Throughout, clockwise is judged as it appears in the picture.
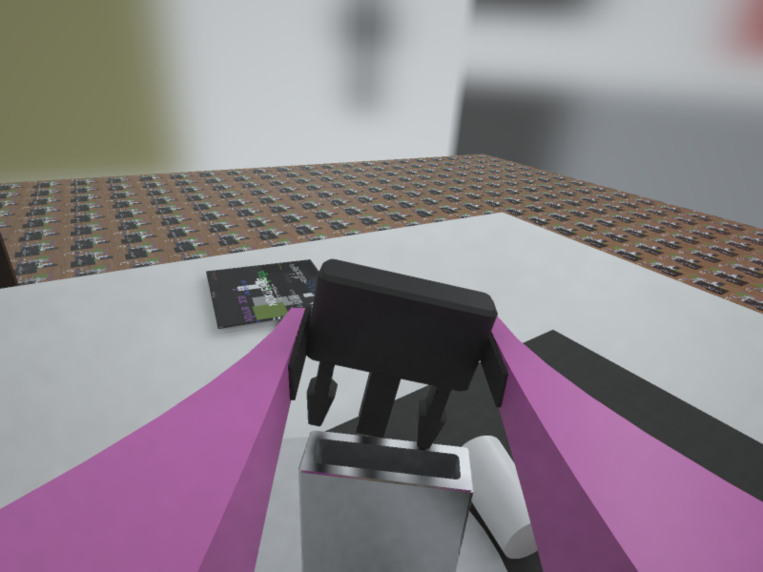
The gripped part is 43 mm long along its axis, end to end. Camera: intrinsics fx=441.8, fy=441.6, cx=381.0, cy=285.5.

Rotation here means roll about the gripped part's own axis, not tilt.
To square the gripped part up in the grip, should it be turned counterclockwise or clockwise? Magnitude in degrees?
3.8° counterclockwise
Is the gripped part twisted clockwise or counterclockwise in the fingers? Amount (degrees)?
3.8° clockwise
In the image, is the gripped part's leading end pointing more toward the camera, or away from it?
Away
